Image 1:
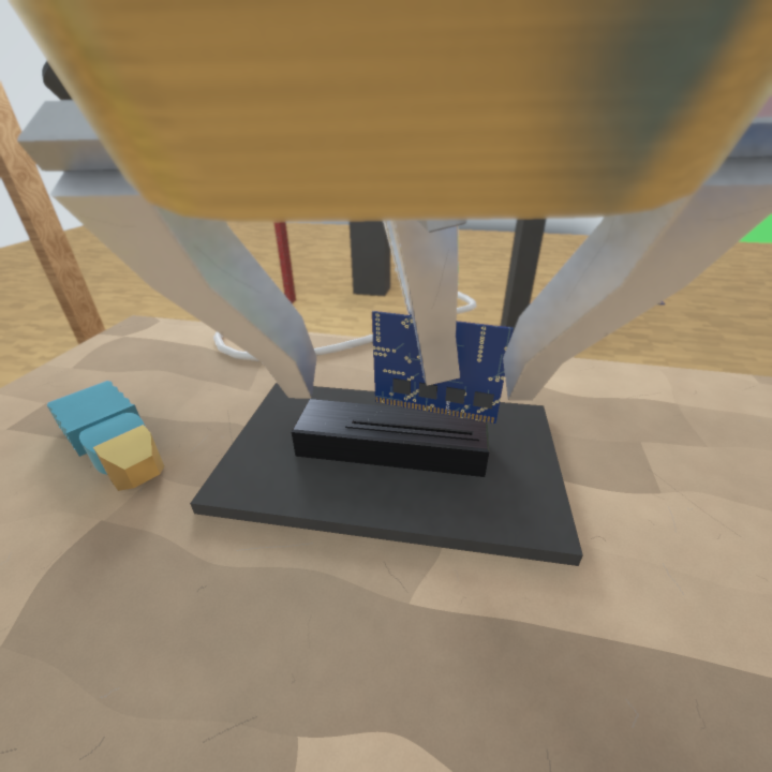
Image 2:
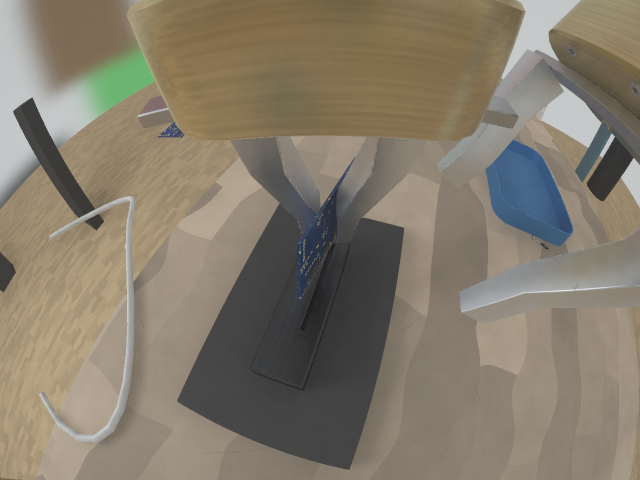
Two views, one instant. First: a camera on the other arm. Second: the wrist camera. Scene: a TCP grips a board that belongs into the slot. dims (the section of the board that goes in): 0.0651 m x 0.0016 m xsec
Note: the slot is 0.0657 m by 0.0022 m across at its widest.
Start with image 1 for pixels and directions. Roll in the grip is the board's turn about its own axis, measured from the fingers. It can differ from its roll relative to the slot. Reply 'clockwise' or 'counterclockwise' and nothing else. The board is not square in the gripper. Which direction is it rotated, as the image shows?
clockwise

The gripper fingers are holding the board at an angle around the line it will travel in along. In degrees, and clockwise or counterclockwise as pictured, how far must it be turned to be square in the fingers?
24 degrees, counterclockwise

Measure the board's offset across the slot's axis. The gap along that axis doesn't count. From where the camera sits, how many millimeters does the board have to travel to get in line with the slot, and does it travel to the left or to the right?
11 mm, to the left

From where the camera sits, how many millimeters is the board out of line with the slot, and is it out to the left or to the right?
11 mm, to the right

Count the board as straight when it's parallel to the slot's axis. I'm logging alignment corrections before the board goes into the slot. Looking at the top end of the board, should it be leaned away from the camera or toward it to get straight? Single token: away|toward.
away

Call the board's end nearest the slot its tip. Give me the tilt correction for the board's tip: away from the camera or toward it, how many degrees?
Toward the camera, 3°

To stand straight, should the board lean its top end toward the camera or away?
away

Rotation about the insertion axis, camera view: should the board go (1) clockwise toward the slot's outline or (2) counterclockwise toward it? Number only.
2

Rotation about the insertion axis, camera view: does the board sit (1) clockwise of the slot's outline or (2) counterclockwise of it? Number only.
1
